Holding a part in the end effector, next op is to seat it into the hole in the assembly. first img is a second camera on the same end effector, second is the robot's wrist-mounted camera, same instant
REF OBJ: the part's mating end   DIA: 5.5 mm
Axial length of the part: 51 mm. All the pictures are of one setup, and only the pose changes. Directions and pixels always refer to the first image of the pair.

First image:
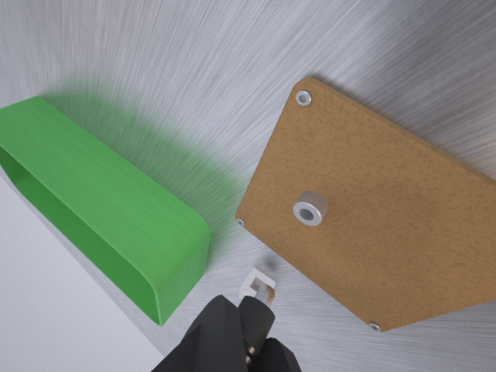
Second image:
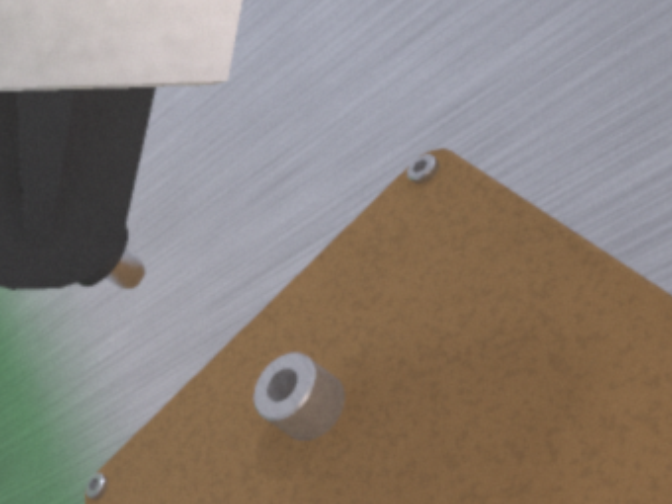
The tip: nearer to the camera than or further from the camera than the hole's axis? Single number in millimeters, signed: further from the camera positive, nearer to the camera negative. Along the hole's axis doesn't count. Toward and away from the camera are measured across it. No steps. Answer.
-0.8
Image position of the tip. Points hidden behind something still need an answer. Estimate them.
(269, 288)
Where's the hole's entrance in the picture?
(306, 214)
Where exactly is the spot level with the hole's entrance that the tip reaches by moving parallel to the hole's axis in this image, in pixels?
(311, 216)
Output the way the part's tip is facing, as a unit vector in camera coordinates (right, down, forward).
[0.52, -0.54, 0.66]

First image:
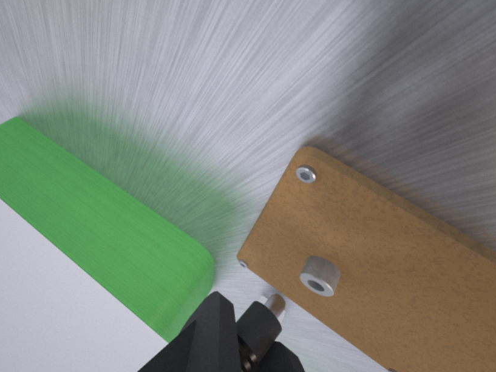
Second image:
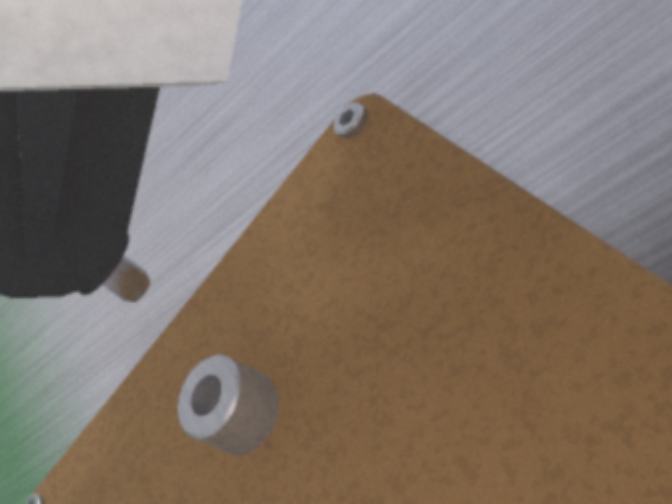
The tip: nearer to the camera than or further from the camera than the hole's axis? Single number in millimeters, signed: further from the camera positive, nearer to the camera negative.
-8.2
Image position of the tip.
(280, 299)
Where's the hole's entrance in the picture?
(315, 285)
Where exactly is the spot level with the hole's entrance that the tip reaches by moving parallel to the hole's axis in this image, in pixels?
(296, 264)
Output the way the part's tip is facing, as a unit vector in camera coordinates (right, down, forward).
[0.68, -0.44, 0.59]
